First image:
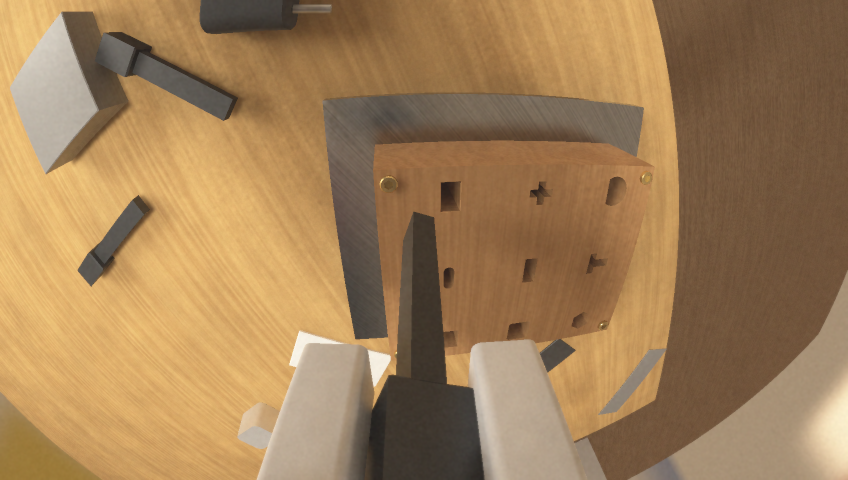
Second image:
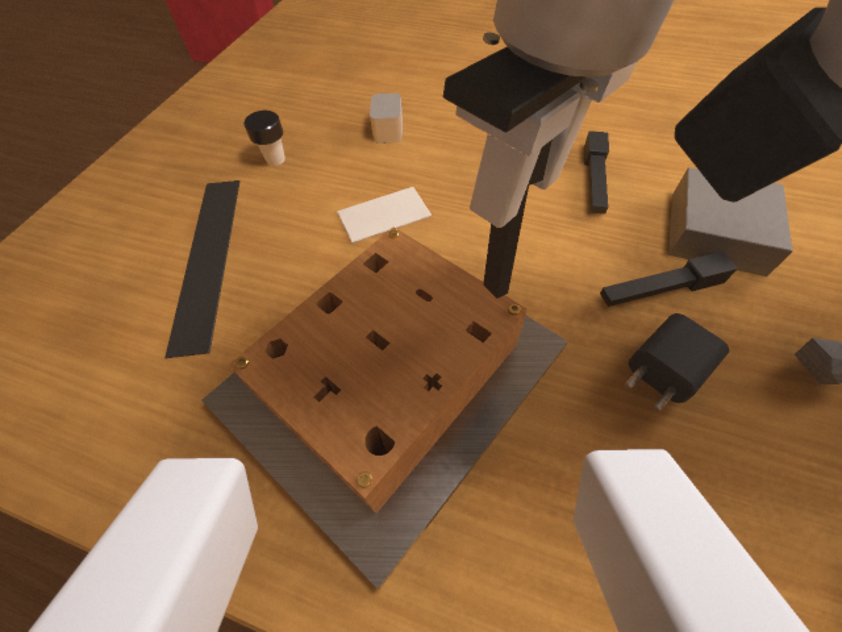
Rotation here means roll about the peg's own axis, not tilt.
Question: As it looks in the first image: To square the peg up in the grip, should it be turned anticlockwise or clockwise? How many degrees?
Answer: anticlockwise, 19 degrees

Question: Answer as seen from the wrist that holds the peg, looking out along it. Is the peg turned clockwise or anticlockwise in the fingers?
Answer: clockwise
